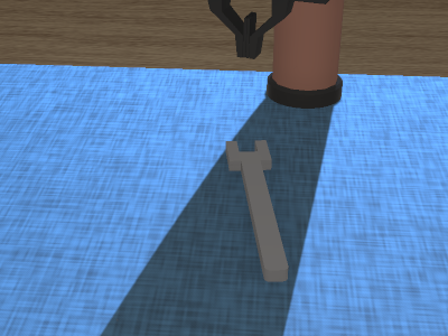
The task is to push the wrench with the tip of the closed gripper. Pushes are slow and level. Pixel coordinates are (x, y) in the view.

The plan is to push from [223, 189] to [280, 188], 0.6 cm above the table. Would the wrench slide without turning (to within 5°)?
No
